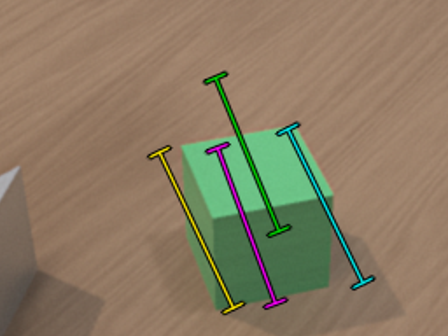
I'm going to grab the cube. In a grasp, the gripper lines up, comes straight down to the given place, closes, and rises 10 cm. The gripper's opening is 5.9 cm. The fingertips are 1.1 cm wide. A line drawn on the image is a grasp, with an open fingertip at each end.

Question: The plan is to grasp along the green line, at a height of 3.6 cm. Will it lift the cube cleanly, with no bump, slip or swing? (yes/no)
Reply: no
